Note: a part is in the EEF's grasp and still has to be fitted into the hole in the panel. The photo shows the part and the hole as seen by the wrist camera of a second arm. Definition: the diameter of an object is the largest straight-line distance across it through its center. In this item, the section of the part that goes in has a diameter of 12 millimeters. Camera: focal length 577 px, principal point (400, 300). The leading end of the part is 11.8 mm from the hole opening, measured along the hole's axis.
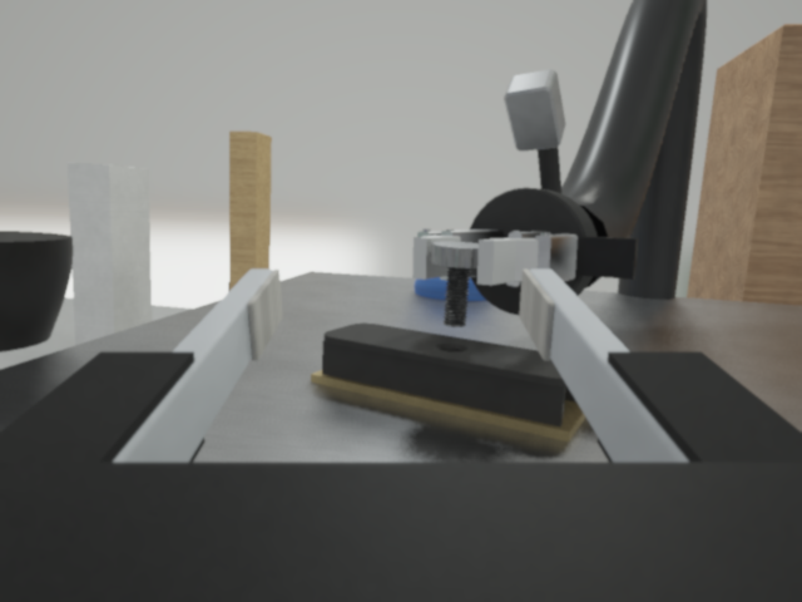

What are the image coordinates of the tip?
(454, 324)
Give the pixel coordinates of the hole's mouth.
(451, 347)
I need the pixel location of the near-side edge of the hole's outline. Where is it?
(451, 350)
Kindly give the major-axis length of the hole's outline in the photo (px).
26 px
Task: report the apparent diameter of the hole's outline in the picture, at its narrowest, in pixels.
6 px
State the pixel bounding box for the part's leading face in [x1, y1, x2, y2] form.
[443, 321, 465, 327]
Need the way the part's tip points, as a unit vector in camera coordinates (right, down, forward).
[-0.06, 0.98, 0.21]
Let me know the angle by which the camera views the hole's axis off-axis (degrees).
76°
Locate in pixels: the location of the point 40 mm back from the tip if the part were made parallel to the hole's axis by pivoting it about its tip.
(459, 245)
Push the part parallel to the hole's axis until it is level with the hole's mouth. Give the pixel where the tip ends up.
(452, 347)
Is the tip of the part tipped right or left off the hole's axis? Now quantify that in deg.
Left, 1°
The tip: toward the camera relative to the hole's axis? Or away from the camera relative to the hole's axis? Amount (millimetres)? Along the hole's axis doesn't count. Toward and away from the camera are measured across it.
Can't tell exactly from this view: probably between 5 mm toward and 6 mm away. I'd look again from closer, or from another side.
